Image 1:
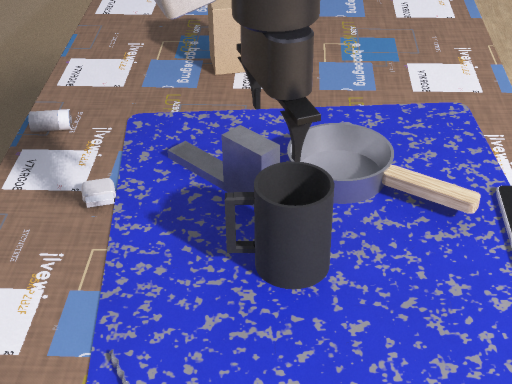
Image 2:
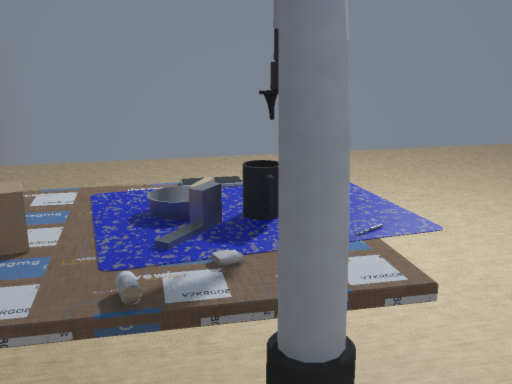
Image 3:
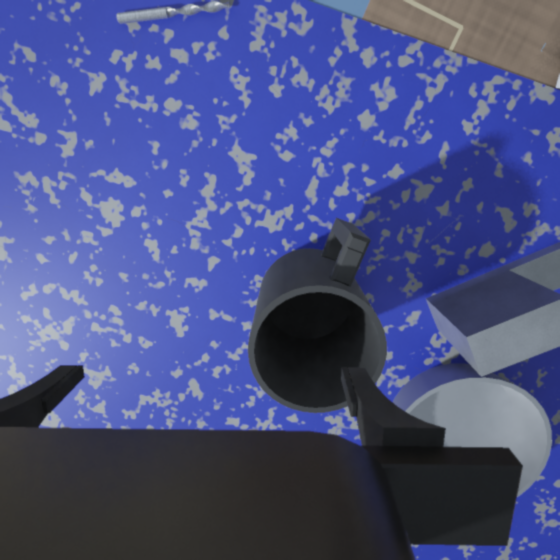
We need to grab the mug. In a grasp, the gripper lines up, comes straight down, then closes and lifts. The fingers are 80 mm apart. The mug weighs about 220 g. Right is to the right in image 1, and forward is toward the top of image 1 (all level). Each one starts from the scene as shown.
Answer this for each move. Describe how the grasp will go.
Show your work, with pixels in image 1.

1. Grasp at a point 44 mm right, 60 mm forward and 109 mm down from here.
Open fingertips: [303, 173] and [337, 219]
Their height above the table: 77 mm
Way in: clear.
The fingers overlap it by 22 mm from their tips.
They meet a corner or a slope.
That's too steep for friction to hold.
Answer: It slips out as the fingers close.

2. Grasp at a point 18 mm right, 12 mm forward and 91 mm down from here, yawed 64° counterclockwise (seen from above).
Open fingertips: [250, 209] and [339, 214]
Their height above the table: 94 mm
Way in: clear.
The fingers overlap it by 5 mm from their tips.
They meet a corner or a slope.
That's too steep for friction to hold.
Answer: It slips out as the fingers close.

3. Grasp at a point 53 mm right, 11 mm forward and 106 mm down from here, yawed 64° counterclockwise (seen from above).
Open fingertips: [288, 222] and [377, 227]
Their height above the table: 80 mm
Way in: a finger hits the mug at [288, 205].
Answer: A finger hits the mug on the way in.

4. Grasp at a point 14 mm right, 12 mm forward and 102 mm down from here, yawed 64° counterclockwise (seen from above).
Open fingertips: [246, 219] and [334, 224]
Their height above the table: 83 mm
Way in: clear.
The fingers overlap it by 16 mm from their tips.
They meet a corner or a slope.
That's too steep for friction to hold.
Answer: It slips out as the fingers close.

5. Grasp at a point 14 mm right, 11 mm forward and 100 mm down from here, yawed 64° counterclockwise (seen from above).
Open fingertips: [246, 217] and [335, 222]
Their height above the table: 85 mm
Way in: clear.
The fingers overlap it by 13 mm from their tips.
They only catch its edge, so the first finger pushes it aside.
Answer: A finger catches its edge, and pushes it aside.

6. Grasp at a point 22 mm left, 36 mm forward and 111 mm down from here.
Open fingertips: [236, 190] and [266, 238]
Their height above the table: 74 mm
Way in: clear.
The fingers overlap it by 13 mm from their tips.
Width at the pads: 12 mm
Once gripped, the pads press on it about 5° from head-on.
Weight: about 220 g
Center of mass: [286, 230], 39 mm horizontally from the middle of where it's gripped
The pads can hold that.
Answer: It's held firmly, and lifts cleanly.
